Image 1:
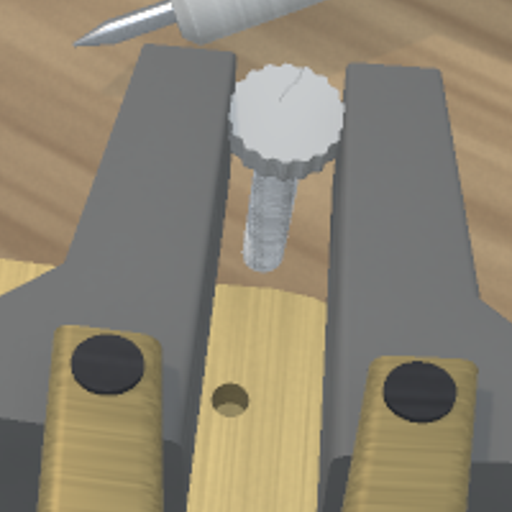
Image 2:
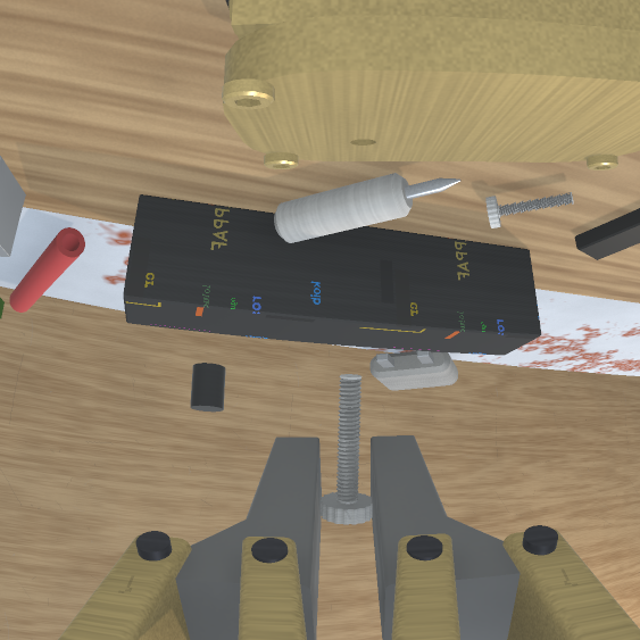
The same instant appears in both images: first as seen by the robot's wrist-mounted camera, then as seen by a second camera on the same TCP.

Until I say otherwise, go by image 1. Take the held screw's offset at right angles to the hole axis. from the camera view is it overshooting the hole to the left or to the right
to the right
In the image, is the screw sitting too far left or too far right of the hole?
Right
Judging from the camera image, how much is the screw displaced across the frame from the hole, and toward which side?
3 mm toward the right
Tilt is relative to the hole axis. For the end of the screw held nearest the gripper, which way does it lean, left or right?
right
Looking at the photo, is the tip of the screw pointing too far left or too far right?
It's pointing too far left.
